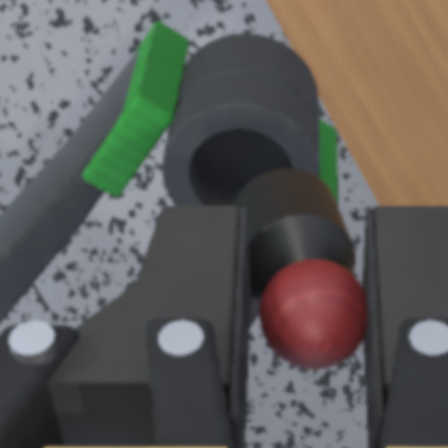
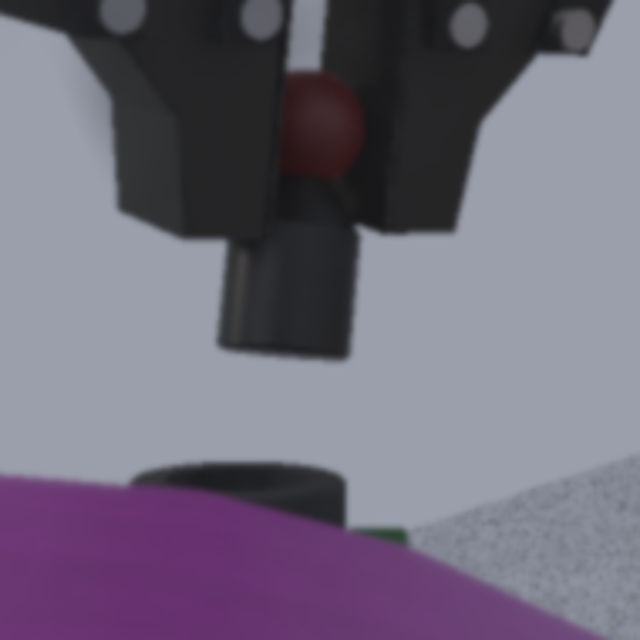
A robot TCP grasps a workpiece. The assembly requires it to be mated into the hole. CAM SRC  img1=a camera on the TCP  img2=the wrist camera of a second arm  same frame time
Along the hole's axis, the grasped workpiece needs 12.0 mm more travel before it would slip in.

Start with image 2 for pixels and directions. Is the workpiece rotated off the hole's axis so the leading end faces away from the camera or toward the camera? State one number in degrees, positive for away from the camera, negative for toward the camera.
-9.2
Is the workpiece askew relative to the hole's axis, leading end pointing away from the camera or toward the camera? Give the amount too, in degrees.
Toward, 9.2°
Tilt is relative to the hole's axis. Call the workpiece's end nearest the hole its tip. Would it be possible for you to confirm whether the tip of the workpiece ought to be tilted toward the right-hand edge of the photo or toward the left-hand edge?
It ought to be tilted toward the right-hand edge.
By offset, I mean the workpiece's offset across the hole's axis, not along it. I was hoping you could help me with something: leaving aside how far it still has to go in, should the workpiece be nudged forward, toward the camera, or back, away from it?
forward
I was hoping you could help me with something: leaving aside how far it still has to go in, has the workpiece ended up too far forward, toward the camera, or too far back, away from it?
back
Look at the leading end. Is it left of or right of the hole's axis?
Right
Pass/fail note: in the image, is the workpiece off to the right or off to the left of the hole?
Off to the right
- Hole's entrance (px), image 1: [240, 175]
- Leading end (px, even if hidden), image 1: [283, 214]
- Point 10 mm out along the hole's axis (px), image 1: [237, 214]
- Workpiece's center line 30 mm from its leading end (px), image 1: [323, 343]
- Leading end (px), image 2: [282, 355]
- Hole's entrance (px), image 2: [237, 478]
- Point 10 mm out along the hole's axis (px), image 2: [237, 380]
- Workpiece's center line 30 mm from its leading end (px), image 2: [309, 74]
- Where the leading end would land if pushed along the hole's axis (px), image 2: [282, 470]
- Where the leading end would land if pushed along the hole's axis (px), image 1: [284, 167]
